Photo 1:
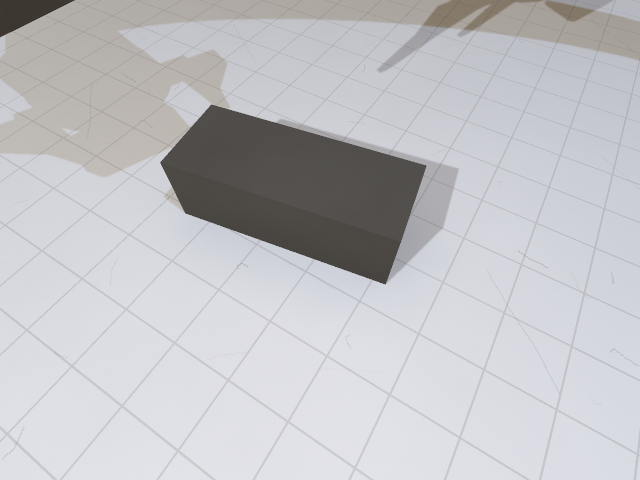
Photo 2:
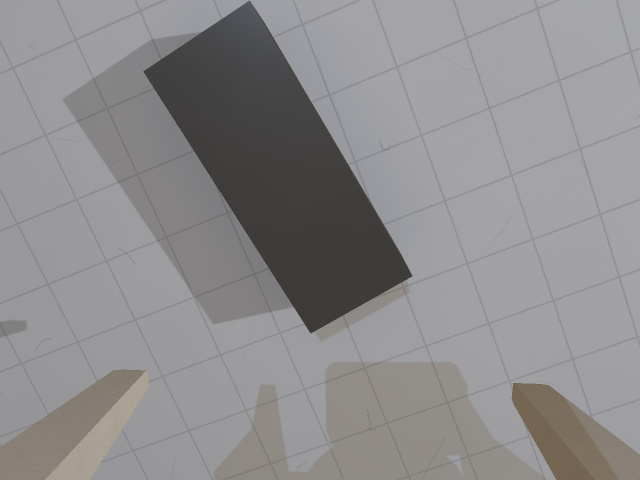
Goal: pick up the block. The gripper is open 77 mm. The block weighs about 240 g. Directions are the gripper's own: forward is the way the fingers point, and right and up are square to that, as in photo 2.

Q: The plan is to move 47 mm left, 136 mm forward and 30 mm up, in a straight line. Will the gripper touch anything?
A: Yes.

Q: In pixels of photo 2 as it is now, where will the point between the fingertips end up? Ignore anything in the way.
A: (228, 179)

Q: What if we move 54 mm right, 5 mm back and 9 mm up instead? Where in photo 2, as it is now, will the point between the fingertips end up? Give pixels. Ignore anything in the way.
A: (604, 360)

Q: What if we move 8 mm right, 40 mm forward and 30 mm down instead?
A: (356, 418)

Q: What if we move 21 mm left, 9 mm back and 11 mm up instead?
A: (221, 349)
